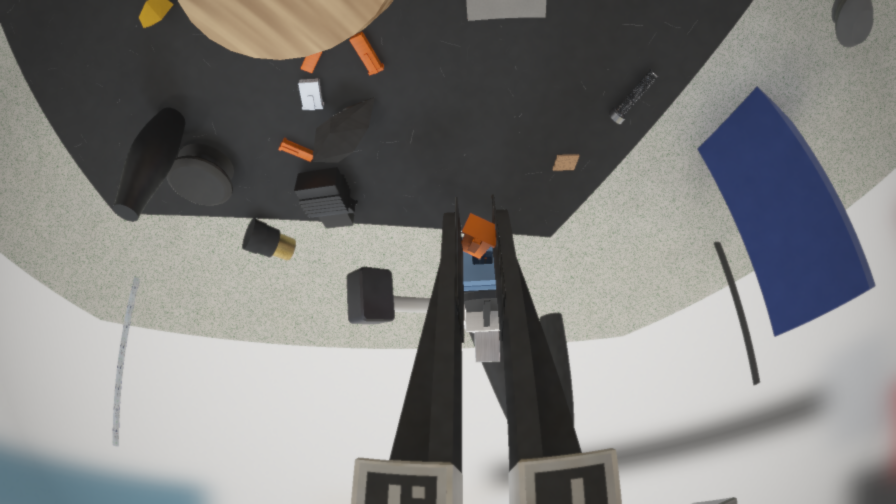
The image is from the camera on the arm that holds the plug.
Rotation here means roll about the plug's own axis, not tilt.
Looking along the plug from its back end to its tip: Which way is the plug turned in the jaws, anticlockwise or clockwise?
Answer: Clockwise
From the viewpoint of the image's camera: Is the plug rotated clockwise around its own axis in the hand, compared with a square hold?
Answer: Yes
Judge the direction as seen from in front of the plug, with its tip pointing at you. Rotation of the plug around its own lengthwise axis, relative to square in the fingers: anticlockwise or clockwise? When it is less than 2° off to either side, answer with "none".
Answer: Anticlockwise
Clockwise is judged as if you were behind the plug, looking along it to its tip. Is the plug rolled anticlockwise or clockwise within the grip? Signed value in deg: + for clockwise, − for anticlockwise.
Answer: +27
